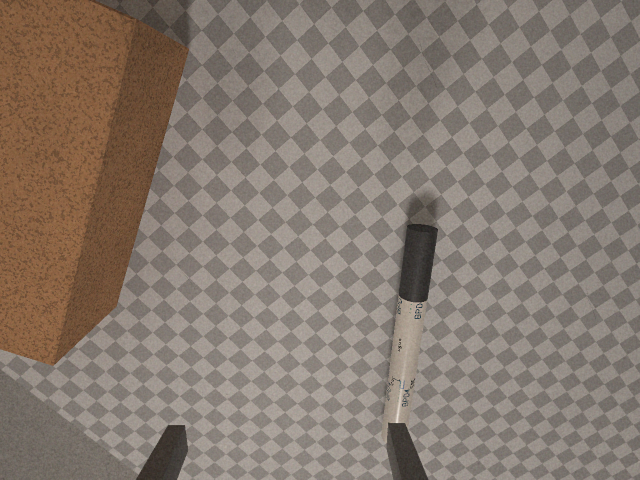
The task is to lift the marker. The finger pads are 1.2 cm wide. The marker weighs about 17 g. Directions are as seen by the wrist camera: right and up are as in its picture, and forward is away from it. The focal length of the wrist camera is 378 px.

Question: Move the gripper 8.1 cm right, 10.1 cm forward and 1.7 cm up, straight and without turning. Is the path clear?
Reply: No
